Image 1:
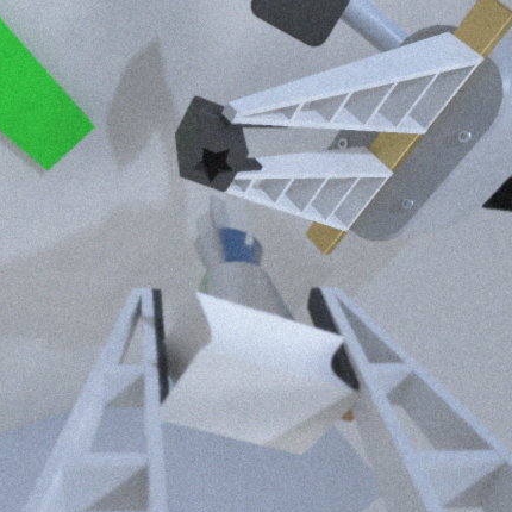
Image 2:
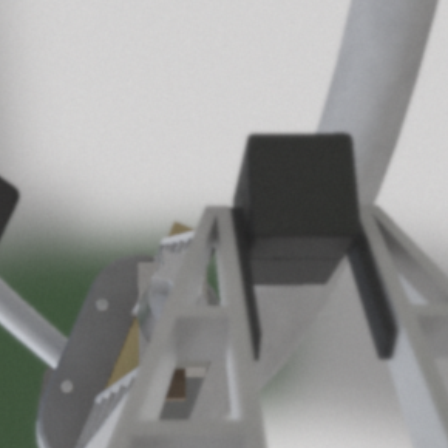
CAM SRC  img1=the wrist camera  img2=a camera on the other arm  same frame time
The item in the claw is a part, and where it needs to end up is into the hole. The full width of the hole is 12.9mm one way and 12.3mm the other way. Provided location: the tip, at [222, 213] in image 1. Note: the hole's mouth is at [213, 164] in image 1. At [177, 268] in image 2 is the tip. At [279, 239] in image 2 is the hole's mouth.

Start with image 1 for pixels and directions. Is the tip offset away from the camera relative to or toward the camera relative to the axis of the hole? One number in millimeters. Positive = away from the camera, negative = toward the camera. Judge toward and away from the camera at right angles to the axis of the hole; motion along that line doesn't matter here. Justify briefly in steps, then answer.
Image 1: tip at [222, 213], hole at [213, 164]
Image 2: tip at [177, 268], hole at [279, 239]
Let g be the gap along the axis, d the offset away from image 1's camera, and s the offset to the right in image 1
s ≈ 0.1 mm
In image 1 it looks 11.2 mm out along the axis: 0.54 g + 0.84 d = 11.2
In image 2 it looks -18.9 mm across the axis (right is positive): 0.98 d - 0.2 s = -18.9
Solving: g = 50.7 mm, d = -19.3 mm
Answer: -19.3
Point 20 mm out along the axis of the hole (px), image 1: [220, 203]
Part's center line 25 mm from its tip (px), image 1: [235, 288]
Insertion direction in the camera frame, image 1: [-0.01, -0.71, 0.70]
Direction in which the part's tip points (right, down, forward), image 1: [-0.01, -0.71, 0.71]
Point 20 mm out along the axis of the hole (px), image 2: [265, 274]
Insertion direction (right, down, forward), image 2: [0.02, -0.33, -0.94]
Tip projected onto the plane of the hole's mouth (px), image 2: [185, 178]
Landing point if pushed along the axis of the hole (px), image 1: [203, 105]
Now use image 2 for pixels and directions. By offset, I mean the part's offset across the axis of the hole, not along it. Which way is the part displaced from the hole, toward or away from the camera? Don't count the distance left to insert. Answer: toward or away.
away
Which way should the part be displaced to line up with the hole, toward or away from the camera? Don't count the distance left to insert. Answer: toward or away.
toward
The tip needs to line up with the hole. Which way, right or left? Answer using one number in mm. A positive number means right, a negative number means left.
18.0
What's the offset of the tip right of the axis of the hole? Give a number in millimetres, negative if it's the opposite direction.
-18.0
